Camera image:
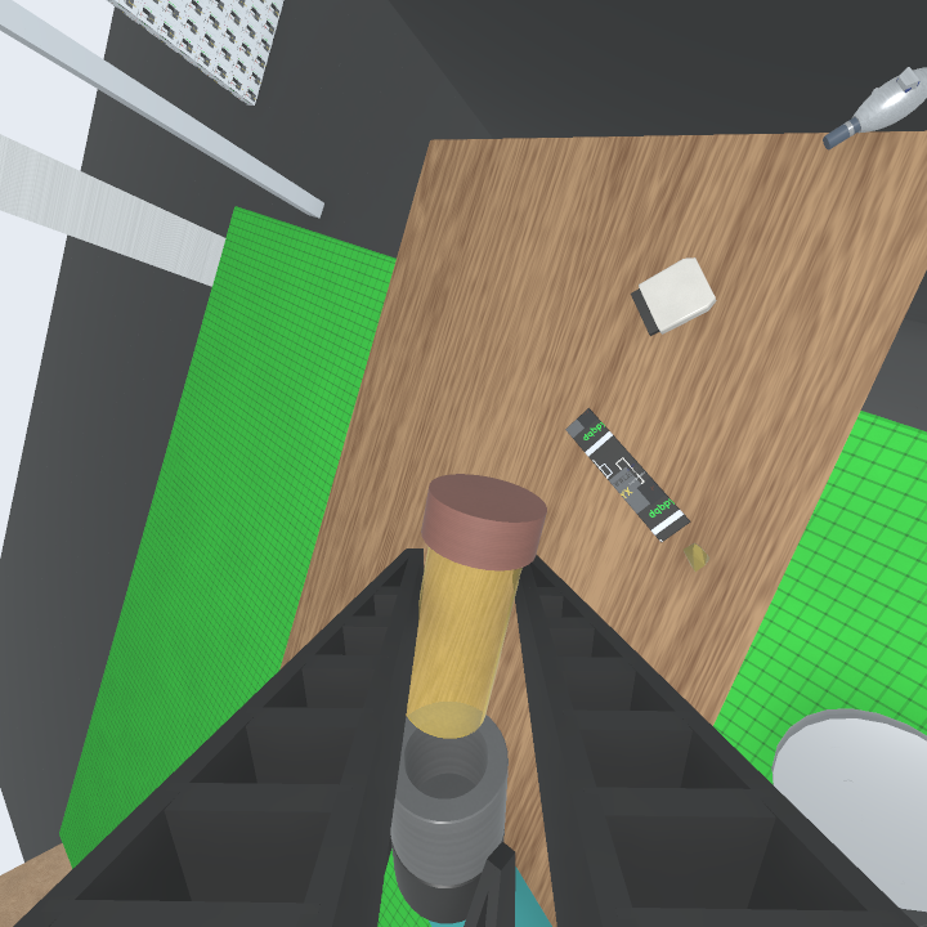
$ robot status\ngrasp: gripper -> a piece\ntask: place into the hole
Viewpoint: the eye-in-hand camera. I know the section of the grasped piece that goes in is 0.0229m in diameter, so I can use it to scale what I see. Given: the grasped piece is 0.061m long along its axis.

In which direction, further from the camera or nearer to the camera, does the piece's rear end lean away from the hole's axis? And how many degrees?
further, 5 degrees

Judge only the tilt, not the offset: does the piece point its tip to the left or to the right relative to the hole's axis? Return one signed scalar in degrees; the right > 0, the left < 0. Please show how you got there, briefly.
Tip at [443, 703]
50 mm back along its center line: [479, 537]
If it were straight, that would be at [439, 545]
The difference has a component of 40.8 px to the right
At about 4.34 px/mm, that's 40.8 / 4.34 = 9.4 mm
Its rear end leans asin(9.4 / 50) = 11° that way, so its tip points to the left
=> -11

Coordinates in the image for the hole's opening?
[446, 754]

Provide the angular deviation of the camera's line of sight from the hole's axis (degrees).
34 degrees

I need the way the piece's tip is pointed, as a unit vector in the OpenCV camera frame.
[-0.18, 0.94, 0.29]

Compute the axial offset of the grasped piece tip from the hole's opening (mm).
19.7 mm
